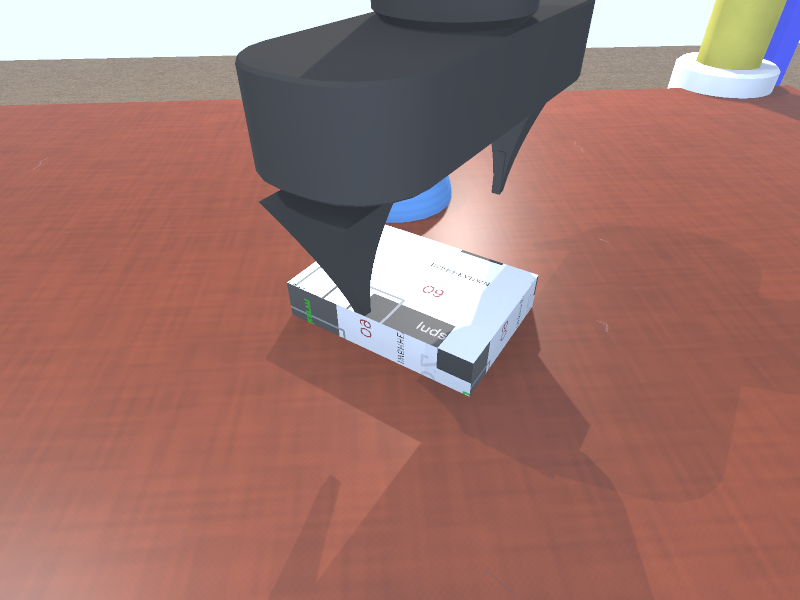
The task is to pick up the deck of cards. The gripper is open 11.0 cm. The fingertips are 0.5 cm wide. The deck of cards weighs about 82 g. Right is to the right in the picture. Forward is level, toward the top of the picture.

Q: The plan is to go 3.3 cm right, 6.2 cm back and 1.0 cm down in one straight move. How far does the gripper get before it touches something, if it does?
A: All the way
